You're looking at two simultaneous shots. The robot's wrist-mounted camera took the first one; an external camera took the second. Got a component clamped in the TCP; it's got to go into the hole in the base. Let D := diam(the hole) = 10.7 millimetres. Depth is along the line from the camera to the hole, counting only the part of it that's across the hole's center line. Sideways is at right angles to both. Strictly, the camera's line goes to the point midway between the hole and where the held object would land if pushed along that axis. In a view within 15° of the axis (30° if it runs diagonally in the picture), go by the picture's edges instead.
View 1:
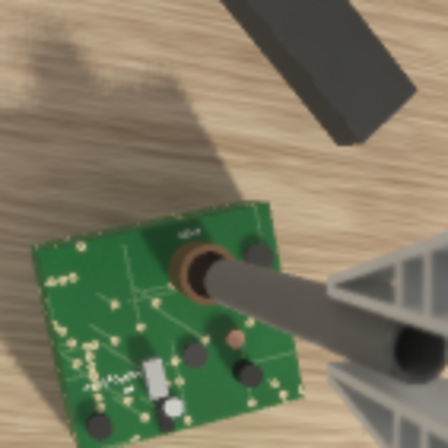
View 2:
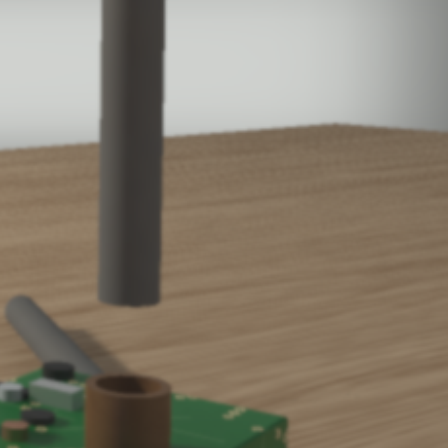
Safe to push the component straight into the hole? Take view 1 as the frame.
Yes. It's lined up and straight, so guide it straight in.
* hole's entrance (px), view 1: [209, 274]
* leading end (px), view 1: [227, 281]
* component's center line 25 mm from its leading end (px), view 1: [264, 294]
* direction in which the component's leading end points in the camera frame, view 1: [-0.31, 0.00, 0.95]
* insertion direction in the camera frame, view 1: [-0.31, 0.00, 0.95]
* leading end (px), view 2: [128, 300]
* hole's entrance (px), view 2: [128, 384]
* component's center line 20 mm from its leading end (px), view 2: [130, 181]
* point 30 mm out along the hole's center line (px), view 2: [131, 207]
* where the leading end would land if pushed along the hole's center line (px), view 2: [127, 384]
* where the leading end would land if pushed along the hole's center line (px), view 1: [209, 275]
